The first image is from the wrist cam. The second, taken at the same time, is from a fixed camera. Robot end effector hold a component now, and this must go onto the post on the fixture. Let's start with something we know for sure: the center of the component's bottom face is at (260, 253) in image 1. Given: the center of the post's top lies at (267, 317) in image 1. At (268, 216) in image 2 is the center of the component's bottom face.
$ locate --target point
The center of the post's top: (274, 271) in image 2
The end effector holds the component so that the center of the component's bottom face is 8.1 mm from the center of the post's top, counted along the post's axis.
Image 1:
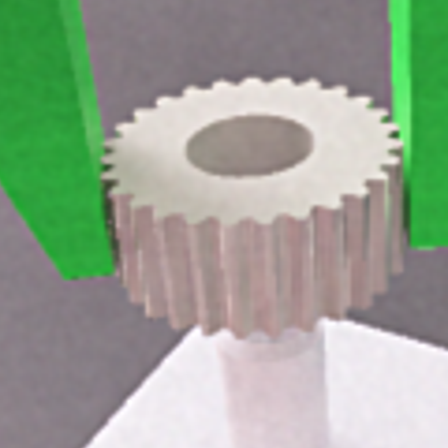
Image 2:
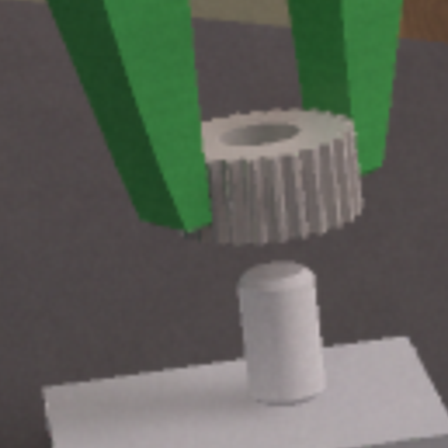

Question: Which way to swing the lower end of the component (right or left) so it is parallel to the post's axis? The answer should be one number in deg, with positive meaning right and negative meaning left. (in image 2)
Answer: 0
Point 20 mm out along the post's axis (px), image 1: (250, 145)
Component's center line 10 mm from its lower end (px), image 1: (251, 165)
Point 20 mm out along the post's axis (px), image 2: (259, 136)
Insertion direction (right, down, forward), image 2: [0.09, 0.96, 0.25]
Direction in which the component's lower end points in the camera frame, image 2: [0.09, 0.96, 0.26]
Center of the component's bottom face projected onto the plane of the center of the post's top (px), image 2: (274, 270)
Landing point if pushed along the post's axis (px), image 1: (266, 319)
